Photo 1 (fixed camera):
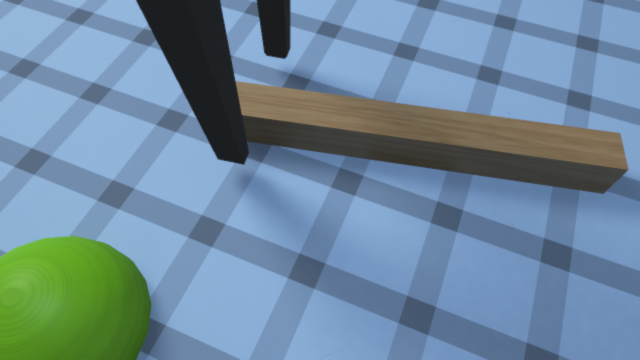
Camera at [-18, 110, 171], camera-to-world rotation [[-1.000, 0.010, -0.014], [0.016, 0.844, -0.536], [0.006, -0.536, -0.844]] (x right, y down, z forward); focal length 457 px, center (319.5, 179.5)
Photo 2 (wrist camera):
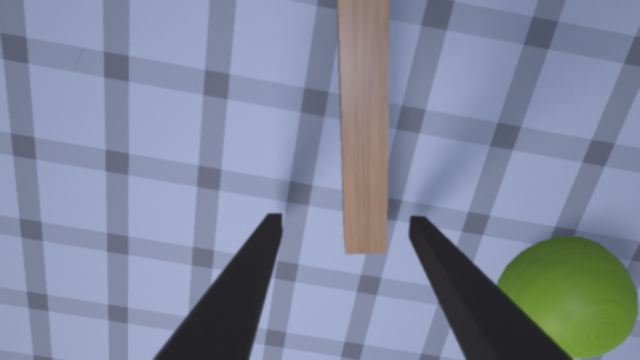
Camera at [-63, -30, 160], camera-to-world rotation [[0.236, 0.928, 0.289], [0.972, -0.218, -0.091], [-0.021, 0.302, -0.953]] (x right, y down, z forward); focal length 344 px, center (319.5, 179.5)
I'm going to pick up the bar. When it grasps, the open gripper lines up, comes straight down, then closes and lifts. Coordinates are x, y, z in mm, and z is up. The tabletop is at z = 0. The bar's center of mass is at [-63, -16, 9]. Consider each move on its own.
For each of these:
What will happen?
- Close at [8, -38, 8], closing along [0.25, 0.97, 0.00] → It's held firmly, and lifts cleanly.
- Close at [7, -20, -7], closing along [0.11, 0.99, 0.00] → A finger hits the table on the way in.
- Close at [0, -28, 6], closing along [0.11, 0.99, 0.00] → It's held firmly, and lifts cleanly.
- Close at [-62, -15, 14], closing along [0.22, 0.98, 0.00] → It's held firmly, and lifts cleanly.
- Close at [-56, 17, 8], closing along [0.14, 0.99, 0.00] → A finger hits the bar on the way in.
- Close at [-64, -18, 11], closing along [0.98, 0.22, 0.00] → A finger hits the bar on the way in.
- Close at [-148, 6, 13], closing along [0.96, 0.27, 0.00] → It slips out as the fingers close.
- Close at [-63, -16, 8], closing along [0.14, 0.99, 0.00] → It's held firmly, and lifts cleanly.
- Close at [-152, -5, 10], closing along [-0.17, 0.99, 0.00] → It slips out as the fingers close.
